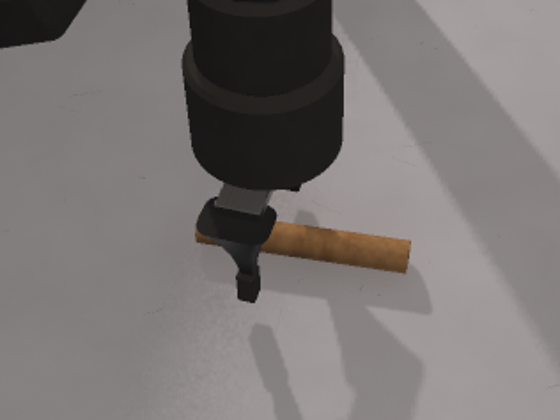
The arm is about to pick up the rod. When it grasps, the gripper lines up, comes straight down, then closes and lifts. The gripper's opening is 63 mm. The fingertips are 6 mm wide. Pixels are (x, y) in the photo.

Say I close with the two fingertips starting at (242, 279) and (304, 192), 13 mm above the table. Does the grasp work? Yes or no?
No
